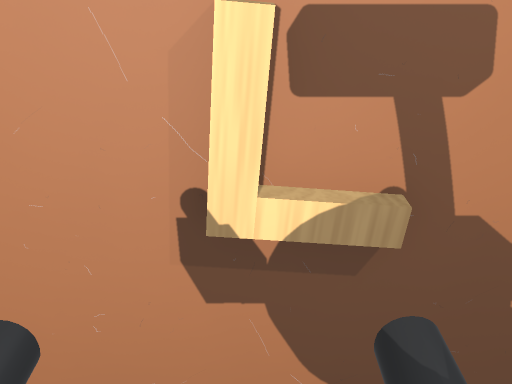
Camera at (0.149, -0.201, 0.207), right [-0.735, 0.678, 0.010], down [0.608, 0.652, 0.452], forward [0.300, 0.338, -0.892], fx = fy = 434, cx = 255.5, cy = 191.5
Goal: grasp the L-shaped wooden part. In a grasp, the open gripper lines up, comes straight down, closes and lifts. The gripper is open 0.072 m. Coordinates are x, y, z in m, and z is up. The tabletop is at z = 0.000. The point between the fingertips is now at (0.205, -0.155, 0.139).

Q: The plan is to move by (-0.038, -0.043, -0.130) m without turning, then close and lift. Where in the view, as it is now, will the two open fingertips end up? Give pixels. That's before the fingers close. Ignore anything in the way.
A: (141, 9) and (311, 9)

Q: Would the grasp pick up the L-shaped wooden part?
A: Yes
